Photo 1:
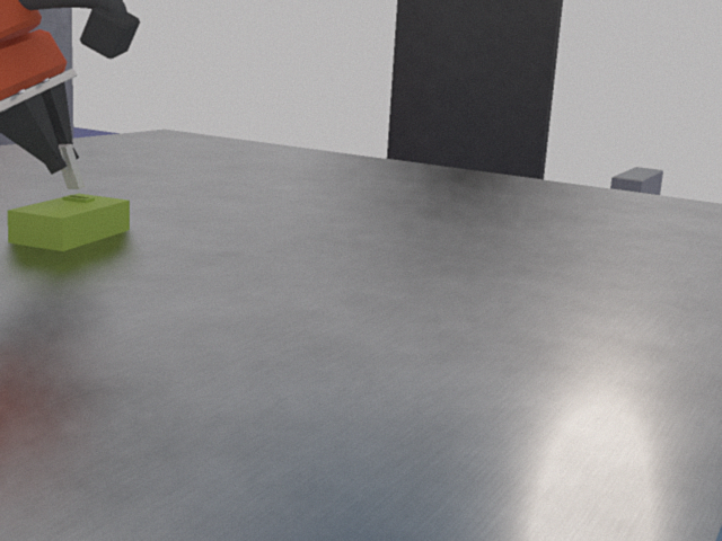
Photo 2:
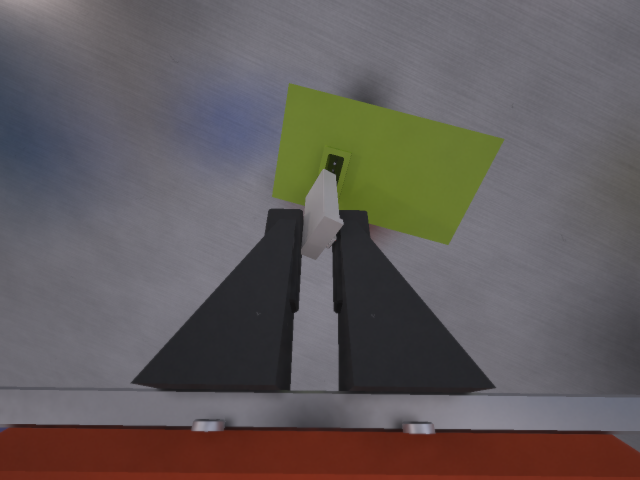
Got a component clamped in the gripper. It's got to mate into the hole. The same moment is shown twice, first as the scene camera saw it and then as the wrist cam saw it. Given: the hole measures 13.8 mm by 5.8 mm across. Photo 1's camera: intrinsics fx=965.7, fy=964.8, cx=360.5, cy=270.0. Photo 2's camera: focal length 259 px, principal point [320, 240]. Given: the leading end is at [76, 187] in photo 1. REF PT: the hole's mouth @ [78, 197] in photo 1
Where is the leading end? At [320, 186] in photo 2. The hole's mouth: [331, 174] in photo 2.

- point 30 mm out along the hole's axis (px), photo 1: [77, 150]
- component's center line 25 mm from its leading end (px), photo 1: [63, 150]
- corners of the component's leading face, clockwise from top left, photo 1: [66, 188], [73, 186], [85, 186], [79, 188]
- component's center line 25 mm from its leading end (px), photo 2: [319, 232]
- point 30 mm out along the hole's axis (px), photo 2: [319, 199]
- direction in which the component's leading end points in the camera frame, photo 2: [0.00, -0.65, 0.76]
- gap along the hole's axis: 6 mm
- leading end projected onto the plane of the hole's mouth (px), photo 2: [322, 182]
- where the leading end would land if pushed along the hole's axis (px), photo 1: [76, 195]
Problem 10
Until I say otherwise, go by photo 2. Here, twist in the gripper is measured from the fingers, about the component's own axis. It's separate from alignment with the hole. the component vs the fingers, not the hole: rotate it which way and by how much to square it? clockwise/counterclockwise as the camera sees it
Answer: counterclockwise, 28°
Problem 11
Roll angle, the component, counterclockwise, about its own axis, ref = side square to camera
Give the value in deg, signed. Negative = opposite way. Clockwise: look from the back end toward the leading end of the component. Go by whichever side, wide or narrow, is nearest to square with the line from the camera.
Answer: -29
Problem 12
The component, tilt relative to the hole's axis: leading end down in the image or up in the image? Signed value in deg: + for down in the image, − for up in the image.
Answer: -15
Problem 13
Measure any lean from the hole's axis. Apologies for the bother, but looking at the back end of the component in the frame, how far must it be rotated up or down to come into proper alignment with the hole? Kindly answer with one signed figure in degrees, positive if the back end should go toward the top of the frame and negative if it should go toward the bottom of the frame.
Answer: +15°
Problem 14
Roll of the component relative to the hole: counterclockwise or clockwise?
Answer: clockwise
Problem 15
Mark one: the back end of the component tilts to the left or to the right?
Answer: right
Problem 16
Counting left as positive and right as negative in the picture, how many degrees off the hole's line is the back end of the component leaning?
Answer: -8°
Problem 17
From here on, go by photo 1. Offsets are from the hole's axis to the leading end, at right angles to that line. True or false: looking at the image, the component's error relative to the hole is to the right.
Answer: False
